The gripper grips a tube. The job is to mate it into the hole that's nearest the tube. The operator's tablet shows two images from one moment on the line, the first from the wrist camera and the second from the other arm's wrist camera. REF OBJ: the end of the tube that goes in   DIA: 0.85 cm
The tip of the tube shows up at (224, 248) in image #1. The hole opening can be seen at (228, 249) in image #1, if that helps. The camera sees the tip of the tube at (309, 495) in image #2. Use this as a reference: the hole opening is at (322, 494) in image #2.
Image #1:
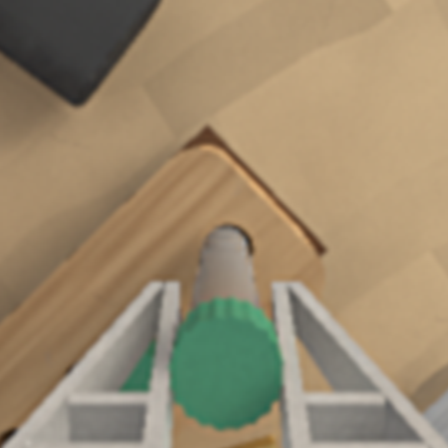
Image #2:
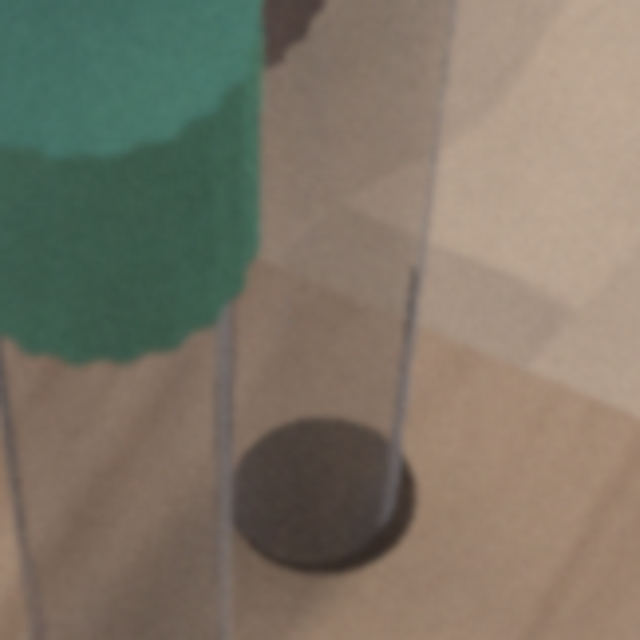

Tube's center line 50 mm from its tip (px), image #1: (225, 294)
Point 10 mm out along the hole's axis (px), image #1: (227, 255)
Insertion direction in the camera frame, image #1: [0.01, -0.06, 1.00]
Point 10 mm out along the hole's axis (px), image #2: (328, 377)
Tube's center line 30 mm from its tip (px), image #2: (337, 86)
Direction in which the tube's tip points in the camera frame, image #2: [0.07, 0.43, 0.90]
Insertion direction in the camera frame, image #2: [0.08, 0.44, 0.90]
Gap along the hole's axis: 0 mm
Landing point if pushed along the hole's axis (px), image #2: (309, 497)
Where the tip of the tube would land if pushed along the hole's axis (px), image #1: (224, 248)

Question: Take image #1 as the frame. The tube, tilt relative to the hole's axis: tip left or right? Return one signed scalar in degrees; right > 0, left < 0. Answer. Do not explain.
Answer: -1

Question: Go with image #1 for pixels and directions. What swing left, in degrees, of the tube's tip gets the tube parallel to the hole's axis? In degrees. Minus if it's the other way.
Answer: -1

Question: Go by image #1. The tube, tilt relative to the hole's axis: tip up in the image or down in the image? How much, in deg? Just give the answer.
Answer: Up, 1 degree

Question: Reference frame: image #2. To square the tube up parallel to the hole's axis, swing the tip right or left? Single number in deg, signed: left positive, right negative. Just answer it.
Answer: -1
